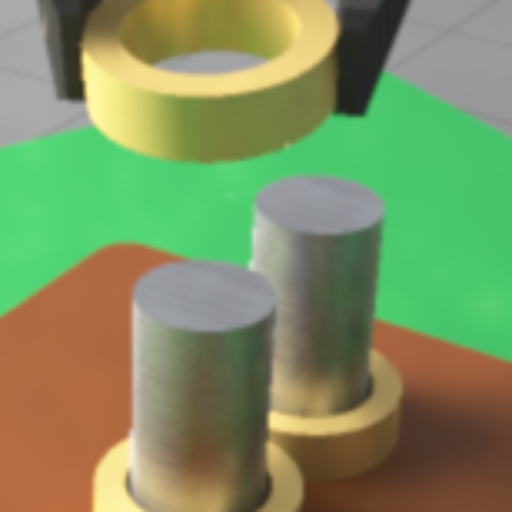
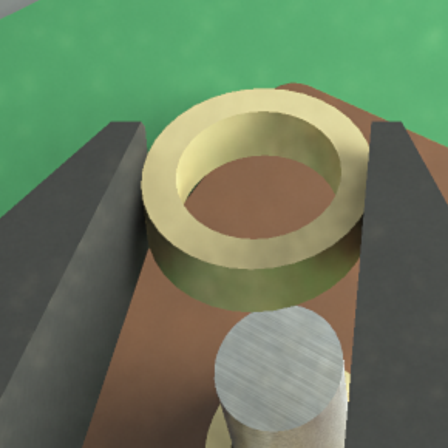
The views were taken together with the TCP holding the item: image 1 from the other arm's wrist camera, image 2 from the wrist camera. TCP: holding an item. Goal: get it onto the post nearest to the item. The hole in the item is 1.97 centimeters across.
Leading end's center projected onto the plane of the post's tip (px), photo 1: (205, 320)
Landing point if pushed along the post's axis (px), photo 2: (279, 322)
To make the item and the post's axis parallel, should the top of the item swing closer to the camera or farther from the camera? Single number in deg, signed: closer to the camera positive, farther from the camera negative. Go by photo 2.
7
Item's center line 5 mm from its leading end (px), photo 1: (210, 55)
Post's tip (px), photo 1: (204, 294)
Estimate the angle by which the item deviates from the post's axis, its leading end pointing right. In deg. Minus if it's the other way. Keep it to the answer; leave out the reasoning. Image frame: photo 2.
-6
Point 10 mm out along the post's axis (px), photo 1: (207, 221)
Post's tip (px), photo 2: (278, 365)
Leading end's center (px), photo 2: (260, 216)
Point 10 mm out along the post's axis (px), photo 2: (272, 332)
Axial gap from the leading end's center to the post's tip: 0.0286 m
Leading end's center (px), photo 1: (212, 96)
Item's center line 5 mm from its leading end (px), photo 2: (259, 189)
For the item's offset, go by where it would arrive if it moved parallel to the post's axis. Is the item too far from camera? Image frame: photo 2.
Yes
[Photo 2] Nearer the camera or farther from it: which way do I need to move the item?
Nearer the camera.
